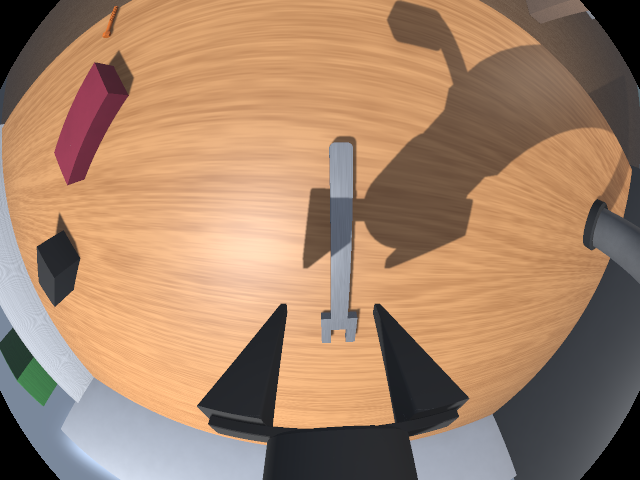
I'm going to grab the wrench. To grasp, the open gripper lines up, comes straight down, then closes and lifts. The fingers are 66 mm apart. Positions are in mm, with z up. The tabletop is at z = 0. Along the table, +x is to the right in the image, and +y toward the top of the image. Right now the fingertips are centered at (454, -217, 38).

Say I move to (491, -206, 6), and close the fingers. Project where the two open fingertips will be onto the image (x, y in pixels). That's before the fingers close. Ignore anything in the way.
(334, 273) and (407, 272)

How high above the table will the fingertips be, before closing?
6 mm

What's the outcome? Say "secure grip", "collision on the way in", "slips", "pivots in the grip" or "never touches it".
collision on the way in

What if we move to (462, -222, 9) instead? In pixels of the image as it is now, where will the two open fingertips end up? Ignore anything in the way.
(300, 289) and (374, 289)

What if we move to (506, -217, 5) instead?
(350, 282) and (418, 281)

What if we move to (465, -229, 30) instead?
(302, 312) and (382, 311)

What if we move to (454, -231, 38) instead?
(288, 320) and (371, 320)

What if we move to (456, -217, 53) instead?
(287, 322) and (380, 321)

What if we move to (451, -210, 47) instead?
(280, 308) and (373, 309)

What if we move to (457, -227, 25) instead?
(293, 306) and (372, 306)
